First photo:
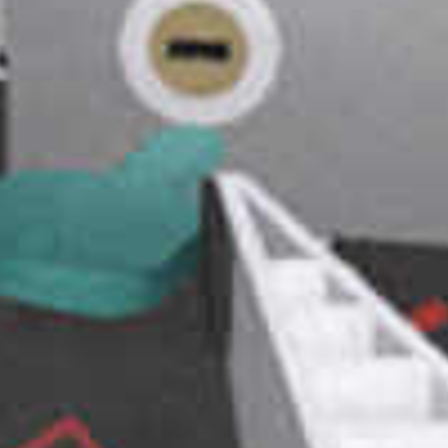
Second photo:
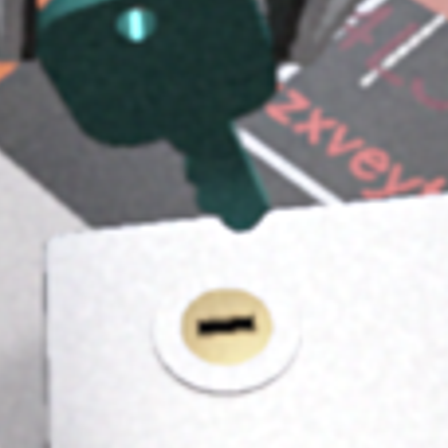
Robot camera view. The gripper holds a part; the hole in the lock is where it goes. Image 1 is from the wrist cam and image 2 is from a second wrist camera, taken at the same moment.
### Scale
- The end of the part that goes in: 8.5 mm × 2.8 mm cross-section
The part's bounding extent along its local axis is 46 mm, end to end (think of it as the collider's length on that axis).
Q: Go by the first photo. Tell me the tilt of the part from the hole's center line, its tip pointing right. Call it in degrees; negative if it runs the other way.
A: 15
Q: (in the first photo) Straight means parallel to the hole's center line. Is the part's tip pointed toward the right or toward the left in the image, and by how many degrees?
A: Toward the right, 15°
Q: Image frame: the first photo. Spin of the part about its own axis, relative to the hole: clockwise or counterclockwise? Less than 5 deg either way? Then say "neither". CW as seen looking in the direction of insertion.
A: neither
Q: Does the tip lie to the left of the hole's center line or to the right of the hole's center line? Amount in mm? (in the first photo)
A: Right, 3.3 mm
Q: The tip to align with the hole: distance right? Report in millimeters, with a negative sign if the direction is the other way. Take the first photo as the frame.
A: -3.3
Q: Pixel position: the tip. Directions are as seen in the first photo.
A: (198, 135)
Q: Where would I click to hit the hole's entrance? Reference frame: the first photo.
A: (198, 50)
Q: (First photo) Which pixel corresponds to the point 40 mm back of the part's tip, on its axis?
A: (51, 254)
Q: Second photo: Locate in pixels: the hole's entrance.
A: (226, 326)
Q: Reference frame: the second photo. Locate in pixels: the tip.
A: (244, 225)
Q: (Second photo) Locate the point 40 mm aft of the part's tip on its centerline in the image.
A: (141, 21)
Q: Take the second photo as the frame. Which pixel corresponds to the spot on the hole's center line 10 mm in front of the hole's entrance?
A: (224, 292)
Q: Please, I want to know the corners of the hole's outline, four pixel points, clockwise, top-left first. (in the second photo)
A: (195, 319), (254, 314), (257, 332), (197, 337)
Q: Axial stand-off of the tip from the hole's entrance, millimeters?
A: 29.1 mm
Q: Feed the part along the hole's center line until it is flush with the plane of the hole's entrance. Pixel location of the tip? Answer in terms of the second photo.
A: (247, 333)
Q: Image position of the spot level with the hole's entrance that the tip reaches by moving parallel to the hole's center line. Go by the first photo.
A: (219, 62)
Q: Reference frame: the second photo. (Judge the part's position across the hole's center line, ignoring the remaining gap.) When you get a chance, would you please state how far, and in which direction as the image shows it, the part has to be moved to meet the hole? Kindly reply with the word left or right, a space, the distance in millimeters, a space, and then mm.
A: left 3.1 mm
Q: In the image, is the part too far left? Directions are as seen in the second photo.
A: No
